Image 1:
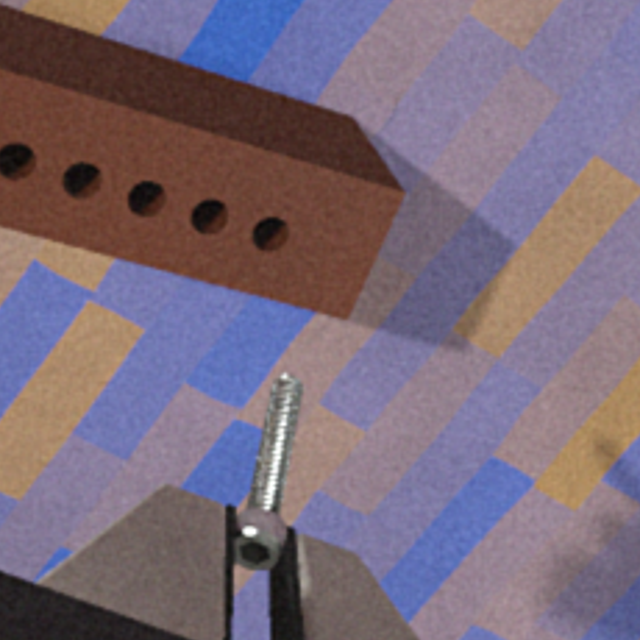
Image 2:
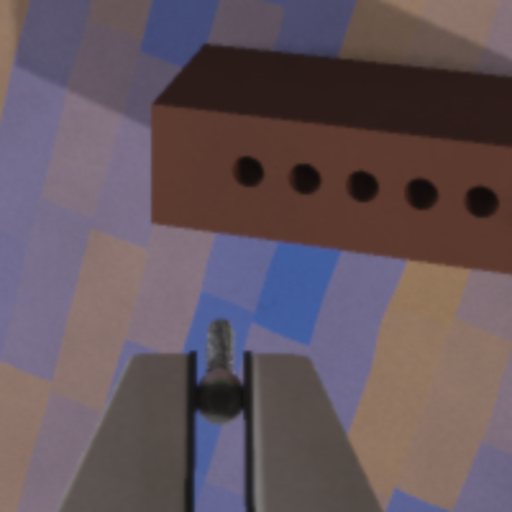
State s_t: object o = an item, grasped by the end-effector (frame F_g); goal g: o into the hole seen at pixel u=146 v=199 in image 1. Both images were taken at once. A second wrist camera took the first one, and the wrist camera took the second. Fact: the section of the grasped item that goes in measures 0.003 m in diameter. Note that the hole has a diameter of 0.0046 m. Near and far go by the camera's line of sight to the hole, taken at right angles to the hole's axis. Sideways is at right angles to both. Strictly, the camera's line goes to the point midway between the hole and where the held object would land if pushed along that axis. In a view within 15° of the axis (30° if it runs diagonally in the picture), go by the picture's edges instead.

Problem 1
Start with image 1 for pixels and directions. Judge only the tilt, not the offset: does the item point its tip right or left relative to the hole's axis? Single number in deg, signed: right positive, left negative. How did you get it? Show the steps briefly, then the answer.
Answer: Tip at (288, 385)
20 mm back along its center line: (258, 531)
If it were straight, that would be at (339, 510)
The difference has a component of 83.2 px left
At about 12.14 px/mm, that's 83.2 / 12.14 = 6.9 mm
Its back end leans asin(6.9 / 20) = 20° that way, so its tip points right
=> 20

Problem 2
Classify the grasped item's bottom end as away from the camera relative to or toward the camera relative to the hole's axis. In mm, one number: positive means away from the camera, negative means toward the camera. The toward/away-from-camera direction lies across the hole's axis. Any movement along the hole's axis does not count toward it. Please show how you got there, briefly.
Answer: Image 1: tip at (288, 385), hole at (146, 199)
Image 2: tip at (220, 330), hole at (362, 186)
Let g be the gap along the axis, d the offset away from image 1's camera, and s the offset to the right in image 1
s ≈ 7.0 mm
In image 1 it looks 20.6 mm out along the axis: 0.42 g + 0.91 d - 0.04 s = 20.6
In image 2 it looks 21.2 mm out along the axis: 0.45 g - 0.45 d + 0.77 s = 21.2
Solving: g = 39.7 mm, d = 4.6 mm
=> 4.6

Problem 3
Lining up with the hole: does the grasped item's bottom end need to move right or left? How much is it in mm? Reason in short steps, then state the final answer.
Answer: Tip at (288, 385), hole at (146, 199)
Gap along the axis ≈ 39.9 mm
Pushed straight in, it lands at (215, 211)
Its miss has a component of 60.2 px right
Scale that way ≈ 8.65 px/mm
Offset = 60.2 / 8.65 = 7.0 mm
=> left, 7.0 mm
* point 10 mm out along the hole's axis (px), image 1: (158, 236)
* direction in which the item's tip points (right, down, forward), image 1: [0.14, -0.54, 0.83]
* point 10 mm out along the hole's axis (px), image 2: (347, 218)
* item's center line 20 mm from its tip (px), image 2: (220, 393)
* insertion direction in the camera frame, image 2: [0.29, -0.27, 0.92]
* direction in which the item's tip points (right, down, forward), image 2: [0.02, -0.07, 1.00]
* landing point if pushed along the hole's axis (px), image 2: (301, 184)
